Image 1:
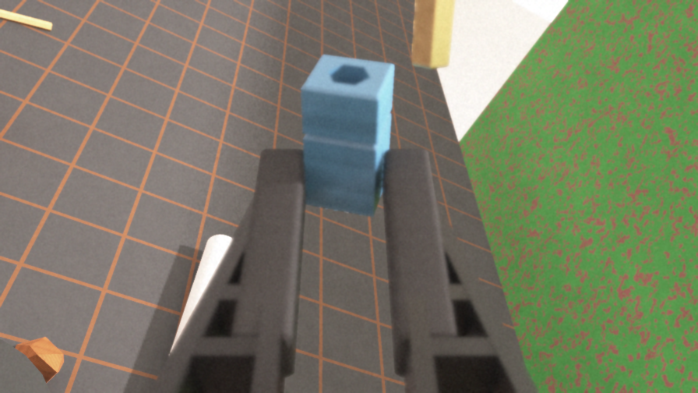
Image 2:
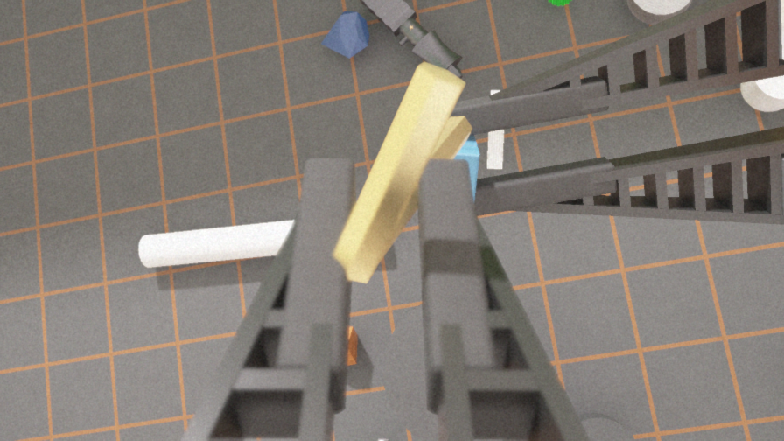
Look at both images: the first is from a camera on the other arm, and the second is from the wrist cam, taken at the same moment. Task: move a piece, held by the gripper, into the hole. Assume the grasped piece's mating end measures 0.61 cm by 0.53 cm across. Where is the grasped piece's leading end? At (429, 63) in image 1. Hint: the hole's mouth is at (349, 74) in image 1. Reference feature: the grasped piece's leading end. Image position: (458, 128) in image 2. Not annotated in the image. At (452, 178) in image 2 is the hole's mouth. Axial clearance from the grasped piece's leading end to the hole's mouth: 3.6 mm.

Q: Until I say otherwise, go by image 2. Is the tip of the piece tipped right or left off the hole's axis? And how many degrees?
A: right, 12°
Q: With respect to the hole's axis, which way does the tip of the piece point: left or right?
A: right
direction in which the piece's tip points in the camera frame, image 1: [-0.02, 0.89, 0.46]
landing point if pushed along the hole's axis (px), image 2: (458, 125)
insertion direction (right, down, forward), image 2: [0.06, -0.32, 0.95]
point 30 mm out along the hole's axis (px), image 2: (456, 221)
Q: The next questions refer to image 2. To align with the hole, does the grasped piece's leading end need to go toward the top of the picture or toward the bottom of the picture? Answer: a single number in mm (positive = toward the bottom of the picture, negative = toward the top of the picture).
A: +12.1
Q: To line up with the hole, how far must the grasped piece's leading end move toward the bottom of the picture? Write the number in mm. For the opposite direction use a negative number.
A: +12.1
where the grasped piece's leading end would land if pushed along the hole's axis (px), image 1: (427, 85)
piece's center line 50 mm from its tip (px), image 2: (399, 201)
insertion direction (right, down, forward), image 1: [-0.01, 0.77, 0.64]
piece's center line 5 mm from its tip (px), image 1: (432, 29)
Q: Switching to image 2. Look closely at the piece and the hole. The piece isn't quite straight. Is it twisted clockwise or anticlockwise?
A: clockwise
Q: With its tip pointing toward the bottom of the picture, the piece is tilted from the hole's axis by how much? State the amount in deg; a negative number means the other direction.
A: -2
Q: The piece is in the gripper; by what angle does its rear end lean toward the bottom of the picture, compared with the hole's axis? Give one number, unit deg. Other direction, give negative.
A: +2
